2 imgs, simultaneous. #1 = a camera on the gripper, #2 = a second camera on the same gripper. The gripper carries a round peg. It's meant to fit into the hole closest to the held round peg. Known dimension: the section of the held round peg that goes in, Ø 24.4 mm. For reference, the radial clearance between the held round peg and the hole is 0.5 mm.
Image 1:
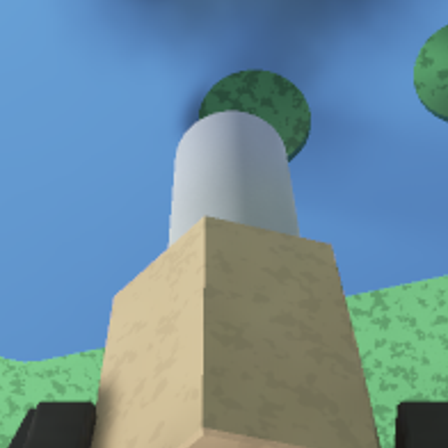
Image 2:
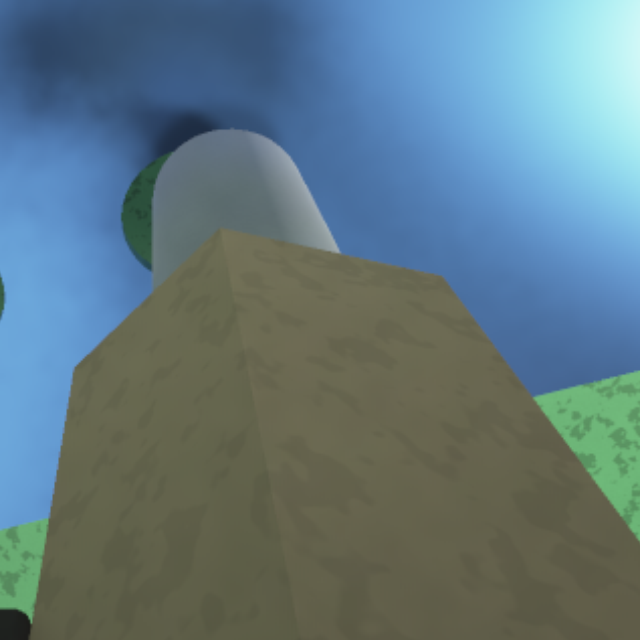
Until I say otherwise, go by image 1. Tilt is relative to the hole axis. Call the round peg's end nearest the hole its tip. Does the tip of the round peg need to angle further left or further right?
Further right
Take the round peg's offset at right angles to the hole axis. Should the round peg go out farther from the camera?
No
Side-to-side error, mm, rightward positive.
-4.8 mm
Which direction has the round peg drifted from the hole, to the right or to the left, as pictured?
It has drifted to the left.
